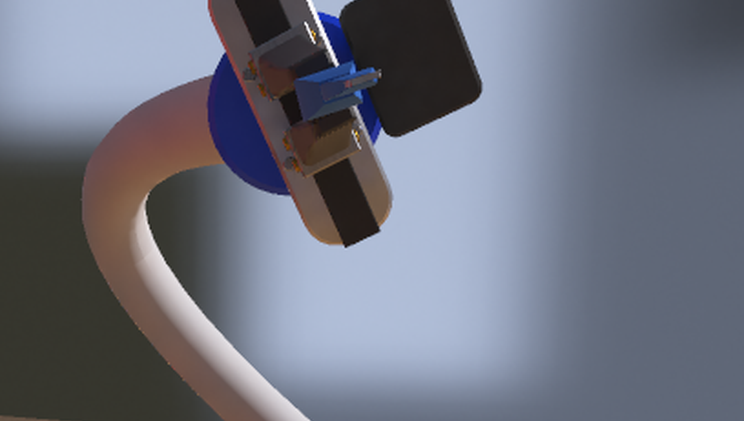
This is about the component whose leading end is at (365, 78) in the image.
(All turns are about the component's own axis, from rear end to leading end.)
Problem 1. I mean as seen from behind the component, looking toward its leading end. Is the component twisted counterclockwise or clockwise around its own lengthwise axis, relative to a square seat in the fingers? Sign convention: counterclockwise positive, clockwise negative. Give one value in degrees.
10
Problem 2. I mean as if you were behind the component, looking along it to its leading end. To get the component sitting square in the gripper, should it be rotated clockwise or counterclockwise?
Clockwise
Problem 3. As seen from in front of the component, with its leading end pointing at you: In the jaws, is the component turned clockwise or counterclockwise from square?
Clockwise
